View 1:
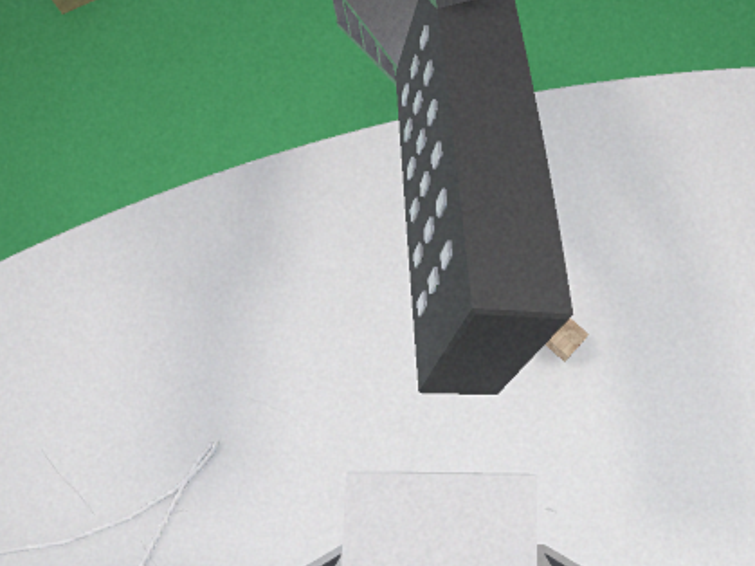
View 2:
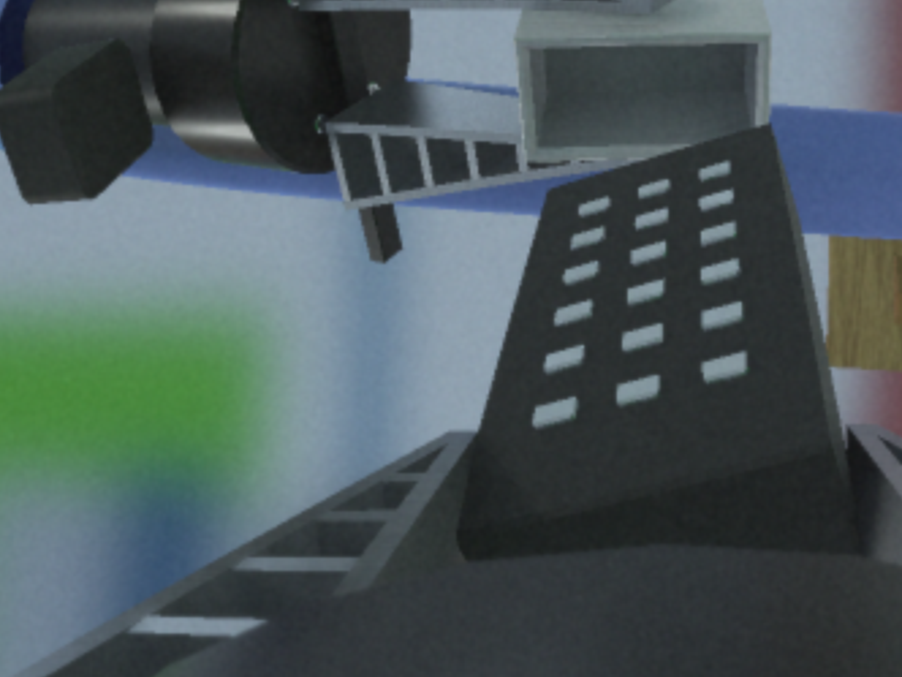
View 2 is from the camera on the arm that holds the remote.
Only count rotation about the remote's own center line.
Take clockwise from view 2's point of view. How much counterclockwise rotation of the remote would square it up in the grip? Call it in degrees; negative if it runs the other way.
-17
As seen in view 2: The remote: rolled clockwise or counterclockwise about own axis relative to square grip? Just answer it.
counterclockwise
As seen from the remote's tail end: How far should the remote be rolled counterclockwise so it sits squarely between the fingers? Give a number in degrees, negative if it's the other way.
-17
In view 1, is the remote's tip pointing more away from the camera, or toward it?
toward
